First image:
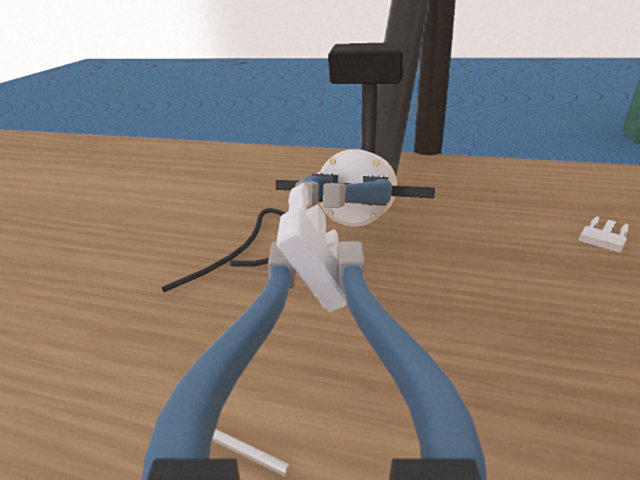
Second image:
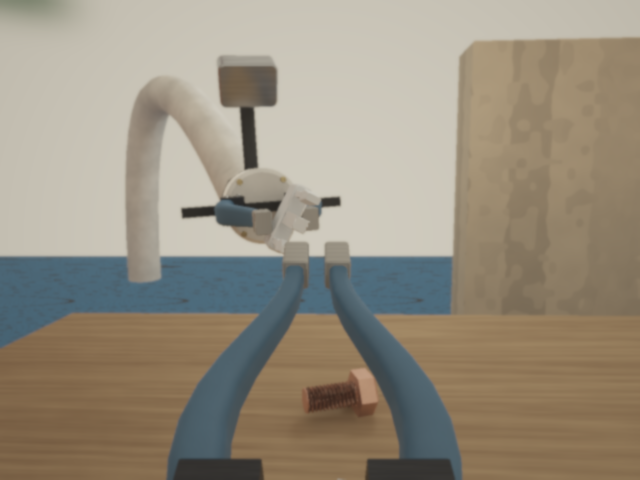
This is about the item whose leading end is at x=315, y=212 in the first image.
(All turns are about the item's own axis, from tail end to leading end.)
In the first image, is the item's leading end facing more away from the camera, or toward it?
away

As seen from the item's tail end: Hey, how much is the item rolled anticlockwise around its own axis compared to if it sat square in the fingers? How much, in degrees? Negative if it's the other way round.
30

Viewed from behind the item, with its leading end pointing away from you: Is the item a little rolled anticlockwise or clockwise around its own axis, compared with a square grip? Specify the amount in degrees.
anticlockwise, 30°

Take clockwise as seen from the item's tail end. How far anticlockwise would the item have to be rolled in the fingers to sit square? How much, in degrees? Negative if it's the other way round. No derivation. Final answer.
-30
